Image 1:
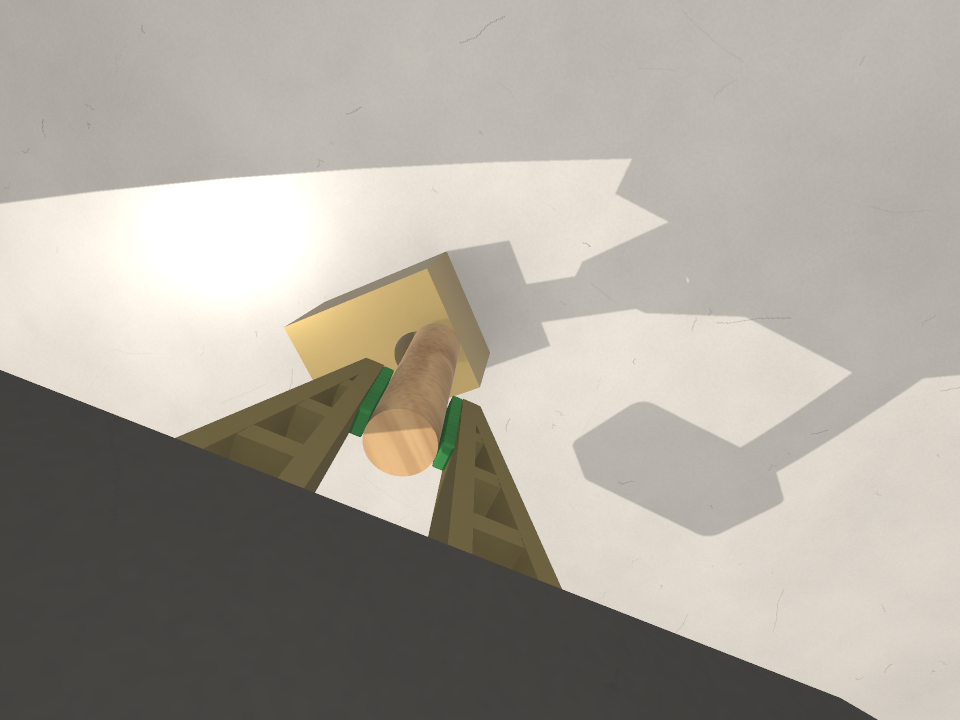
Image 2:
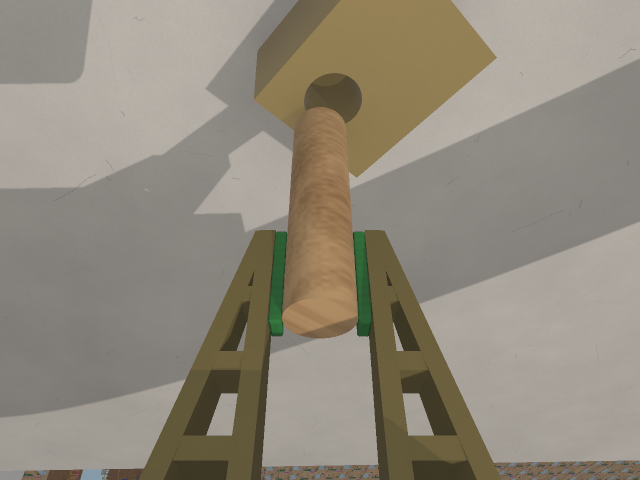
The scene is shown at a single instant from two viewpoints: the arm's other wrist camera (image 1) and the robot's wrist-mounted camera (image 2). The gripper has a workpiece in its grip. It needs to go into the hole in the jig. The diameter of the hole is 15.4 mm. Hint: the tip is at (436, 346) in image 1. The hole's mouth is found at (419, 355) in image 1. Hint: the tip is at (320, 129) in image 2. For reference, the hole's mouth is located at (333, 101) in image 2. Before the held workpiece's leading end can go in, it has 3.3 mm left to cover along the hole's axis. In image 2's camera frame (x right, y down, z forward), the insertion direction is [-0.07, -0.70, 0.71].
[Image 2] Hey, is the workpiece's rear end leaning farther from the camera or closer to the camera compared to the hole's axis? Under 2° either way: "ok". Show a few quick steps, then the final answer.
If it were straight, the workpiece would be seen about 31° from end-on
It's seen about 35° from end-on
Its rear end leans 35 - 31 = 4° farther from the camera, so its tip points closer to the camera
So: Farther
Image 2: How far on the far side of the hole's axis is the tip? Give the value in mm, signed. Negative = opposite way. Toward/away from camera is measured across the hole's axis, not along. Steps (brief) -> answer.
Image 2: tip at (320, 129), hole at (333, 101)
Image 1: tip at (436, 346), hole at (419, 355)
Let g be the gap along the axis, d the offset away from image 2's camera, and s the offset to the right in image 2
s ≈ -4.6 mm
In image 2 it looks 6.6 mm out along the axis: 0.48 g + 0.88 d + 0.03 s = 6.6
In image 1 it looks -5.0 mm out along the axis: 0.41 g - 0.87 d + 0.27 s = -5.0
Solving: g = 3.3 mm, d = 5.9 mm
So: 5.9
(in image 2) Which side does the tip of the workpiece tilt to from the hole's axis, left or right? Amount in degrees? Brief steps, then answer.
Tip at (320, 129)
50 mm back along its center line: (320, 280)
If it were straight, that would be at (337, 269)
The difference has a component of 19.4 px left
At about 5.17 px/mm, that's 19.4 / 5.17 = 3.8 mm
Its rear end leans asin(3.8 / 50) = 4° that way, so its tip points right
So: Right, 4°
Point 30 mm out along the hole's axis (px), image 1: (391, 397)
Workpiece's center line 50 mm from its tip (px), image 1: (408, 422)
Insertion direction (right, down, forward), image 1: [0.12, -0.35, 0.93]
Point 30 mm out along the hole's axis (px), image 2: (345, 168)
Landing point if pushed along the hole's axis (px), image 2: (319, 123)
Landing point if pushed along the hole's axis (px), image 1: (438, 342)
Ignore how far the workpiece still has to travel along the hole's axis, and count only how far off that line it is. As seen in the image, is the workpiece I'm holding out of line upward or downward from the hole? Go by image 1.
upward
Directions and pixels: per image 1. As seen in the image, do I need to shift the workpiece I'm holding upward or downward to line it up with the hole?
downward
